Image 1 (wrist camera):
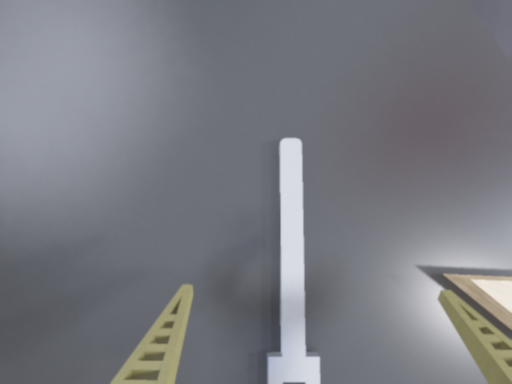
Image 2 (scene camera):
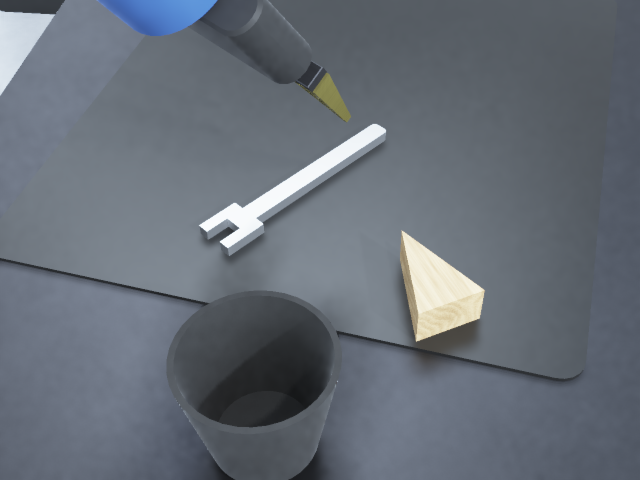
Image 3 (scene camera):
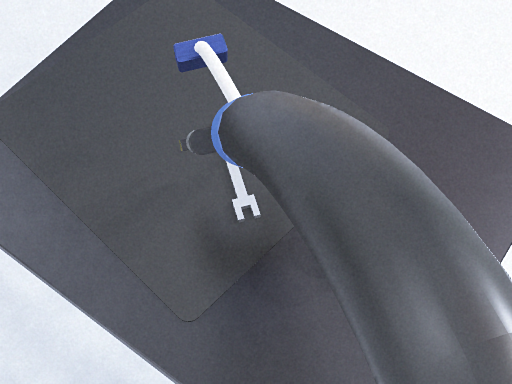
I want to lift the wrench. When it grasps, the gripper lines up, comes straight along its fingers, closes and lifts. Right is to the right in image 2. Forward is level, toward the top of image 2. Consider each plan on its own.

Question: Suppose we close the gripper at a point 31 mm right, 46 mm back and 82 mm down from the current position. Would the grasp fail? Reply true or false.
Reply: true

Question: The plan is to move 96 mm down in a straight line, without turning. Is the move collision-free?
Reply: No

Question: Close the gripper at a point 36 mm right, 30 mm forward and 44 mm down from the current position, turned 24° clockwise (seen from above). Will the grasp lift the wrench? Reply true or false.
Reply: false

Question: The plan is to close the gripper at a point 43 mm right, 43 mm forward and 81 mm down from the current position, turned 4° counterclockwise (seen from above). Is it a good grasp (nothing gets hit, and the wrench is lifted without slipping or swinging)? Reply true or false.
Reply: true

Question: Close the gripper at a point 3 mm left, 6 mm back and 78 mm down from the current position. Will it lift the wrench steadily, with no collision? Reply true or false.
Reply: true

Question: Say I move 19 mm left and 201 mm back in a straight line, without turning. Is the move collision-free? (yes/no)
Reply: yes

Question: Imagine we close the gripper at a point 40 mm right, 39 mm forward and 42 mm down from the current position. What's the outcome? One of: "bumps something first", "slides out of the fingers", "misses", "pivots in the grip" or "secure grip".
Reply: misses

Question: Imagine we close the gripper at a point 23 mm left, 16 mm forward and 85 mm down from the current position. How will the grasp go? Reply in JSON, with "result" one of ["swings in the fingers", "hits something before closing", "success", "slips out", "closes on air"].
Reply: {"result": "hits something before closing"}

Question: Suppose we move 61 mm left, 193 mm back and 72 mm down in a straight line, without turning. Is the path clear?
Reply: No.

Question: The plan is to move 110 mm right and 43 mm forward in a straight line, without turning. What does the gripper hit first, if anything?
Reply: Nothing

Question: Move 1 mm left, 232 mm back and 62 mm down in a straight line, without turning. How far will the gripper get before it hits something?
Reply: About 134 mm

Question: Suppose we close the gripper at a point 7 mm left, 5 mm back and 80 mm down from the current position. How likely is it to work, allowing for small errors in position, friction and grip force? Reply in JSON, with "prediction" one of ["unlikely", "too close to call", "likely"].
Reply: {"prediction": "likely"}
